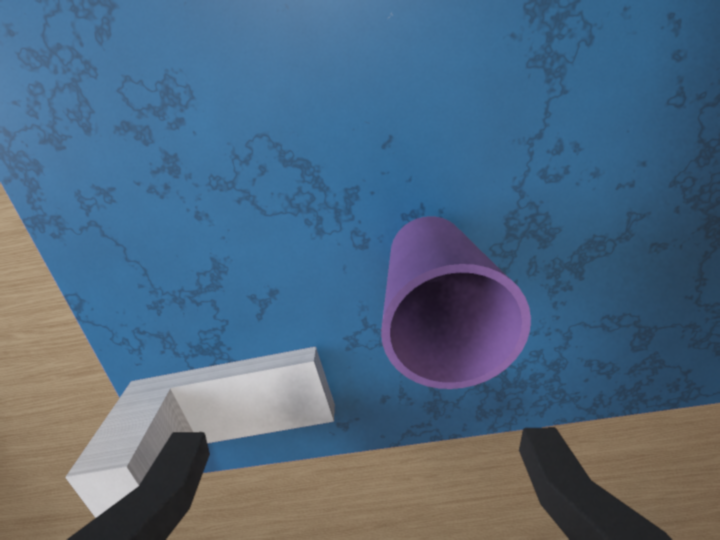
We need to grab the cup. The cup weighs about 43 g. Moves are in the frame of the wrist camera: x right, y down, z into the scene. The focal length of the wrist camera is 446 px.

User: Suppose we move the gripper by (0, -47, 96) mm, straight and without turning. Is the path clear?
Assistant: No

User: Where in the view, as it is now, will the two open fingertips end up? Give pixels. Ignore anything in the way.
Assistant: (270, 278) and (452, 276)

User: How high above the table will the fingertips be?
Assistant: 30 mm

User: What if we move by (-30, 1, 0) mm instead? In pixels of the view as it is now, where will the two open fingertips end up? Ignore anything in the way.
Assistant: (108, 448) and (420, 444)
